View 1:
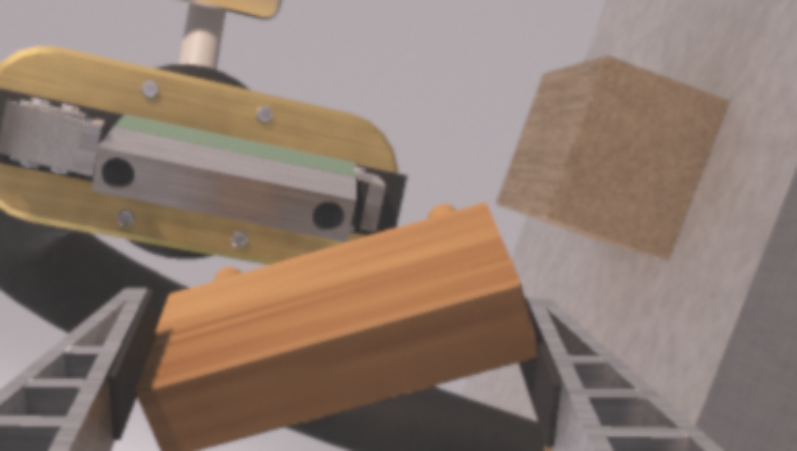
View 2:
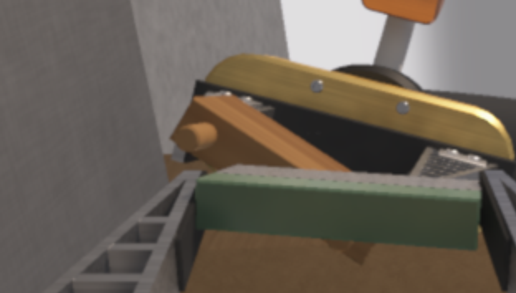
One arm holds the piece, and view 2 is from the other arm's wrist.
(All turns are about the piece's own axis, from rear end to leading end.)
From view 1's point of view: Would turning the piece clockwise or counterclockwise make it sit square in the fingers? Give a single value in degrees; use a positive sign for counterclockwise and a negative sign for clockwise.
-18
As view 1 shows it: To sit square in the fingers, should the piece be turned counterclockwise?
no
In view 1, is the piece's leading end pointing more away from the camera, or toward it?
away
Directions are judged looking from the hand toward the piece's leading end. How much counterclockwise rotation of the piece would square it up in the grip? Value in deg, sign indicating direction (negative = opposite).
-18
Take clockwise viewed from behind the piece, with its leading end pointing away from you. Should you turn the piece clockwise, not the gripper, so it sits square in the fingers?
yes
